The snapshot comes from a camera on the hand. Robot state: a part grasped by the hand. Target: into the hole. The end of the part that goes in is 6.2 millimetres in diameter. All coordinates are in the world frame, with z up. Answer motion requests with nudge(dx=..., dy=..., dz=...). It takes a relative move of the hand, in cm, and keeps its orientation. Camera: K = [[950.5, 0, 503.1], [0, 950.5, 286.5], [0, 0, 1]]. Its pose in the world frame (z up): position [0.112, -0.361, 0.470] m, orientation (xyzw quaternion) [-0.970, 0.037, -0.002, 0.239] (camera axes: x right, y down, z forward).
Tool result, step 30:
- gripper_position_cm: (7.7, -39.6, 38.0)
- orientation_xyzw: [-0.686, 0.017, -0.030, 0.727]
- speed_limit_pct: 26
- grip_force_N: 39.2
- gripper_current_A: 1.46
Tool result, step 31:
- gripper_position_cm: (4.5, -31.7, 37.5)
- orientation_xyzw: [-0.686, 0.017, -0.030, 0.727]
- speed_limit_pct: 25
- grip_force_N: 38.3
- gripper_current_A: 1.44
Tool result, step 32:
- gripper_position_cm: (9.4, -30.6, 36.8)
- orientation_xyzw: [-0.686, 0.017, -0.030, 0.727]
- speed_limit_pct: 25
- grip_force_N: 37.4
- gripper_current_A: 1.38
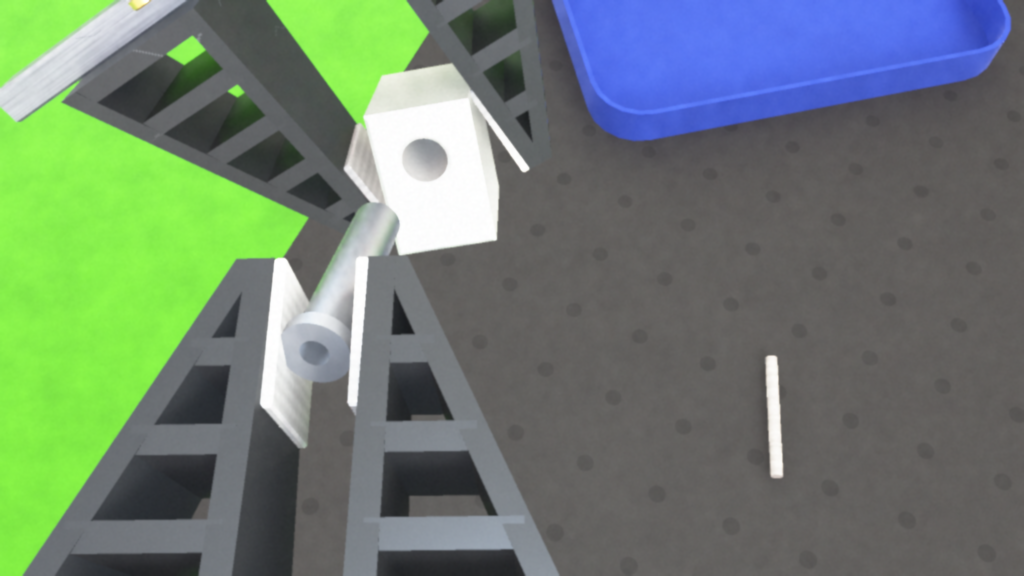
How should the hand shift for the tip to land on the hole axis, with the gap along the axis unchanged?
nudge(dx=0.4, dy=-0.2, dz=-0.2)
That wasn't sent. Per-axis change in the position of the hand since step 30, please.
(1.7, 9.0, -1.2)
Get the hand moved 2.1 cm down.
nudge(dx=0.0, dy=0.0, dz=-2.1)
